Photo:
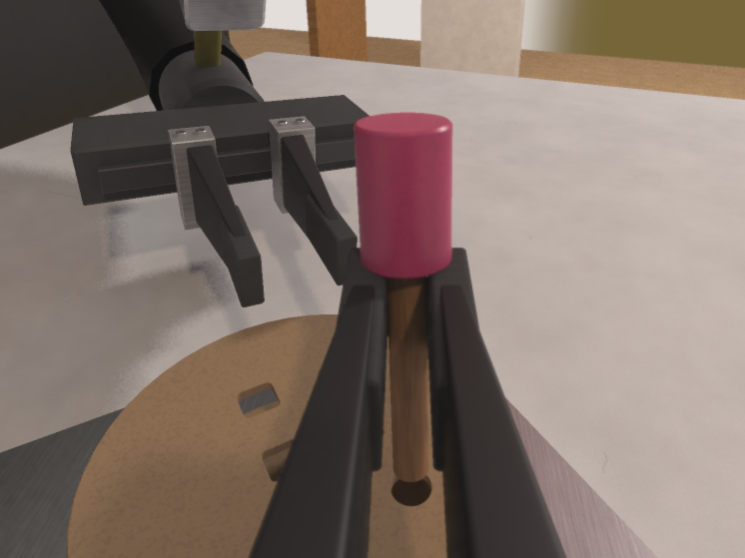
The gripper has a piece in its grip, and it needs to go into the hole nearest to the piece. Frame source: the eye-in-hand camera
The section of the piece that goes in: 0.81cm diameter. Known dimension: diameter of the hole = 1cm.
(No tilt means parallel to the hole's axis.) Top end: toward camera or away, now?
away
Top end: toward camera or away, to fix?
toward
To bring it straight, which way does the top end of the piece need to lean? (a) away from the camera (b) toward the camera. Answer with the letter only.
b
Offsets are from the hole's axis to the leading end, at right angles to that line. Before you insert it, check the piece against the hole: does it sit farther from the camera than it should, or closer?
Closer
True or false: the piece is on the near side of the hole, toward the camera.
True
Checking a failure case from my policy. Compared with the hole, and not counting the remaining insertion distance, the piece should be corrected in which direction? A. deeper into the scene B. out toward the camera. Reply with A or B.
A
